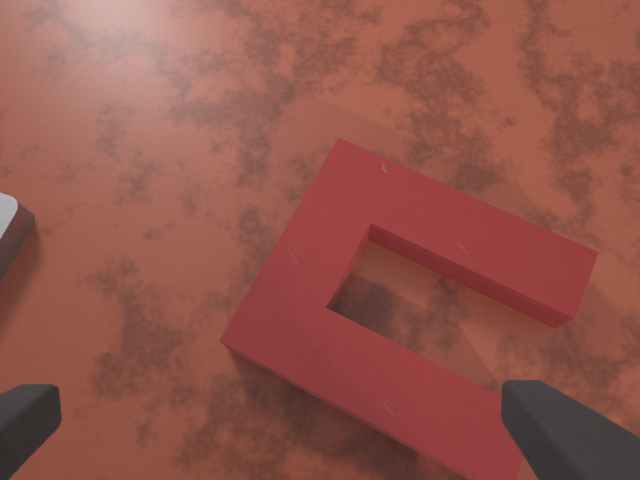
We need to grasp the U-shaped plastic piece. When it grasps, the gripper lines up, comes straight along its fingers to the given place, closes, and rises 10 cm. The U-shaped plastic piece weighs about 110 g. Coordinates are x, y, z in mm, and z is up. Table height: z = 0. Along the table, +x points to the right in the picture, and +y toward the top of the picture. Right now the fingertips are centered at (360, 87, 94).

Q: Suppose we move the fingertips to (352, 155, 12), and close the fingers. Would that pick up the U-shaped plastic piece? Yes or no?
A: No

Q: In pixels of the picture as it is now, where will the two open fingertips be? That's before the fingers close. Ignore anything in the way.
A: (167, 236) and (394, 233)

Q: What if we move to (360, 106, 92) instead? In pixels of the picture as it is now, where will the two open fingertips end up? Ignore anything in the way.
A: (81, 314) and (487, 310)

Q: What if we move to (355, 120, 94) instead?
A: (64, 250) and (461, 245)

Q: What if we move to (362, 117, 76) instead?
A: (120, 287) and (471, 283)
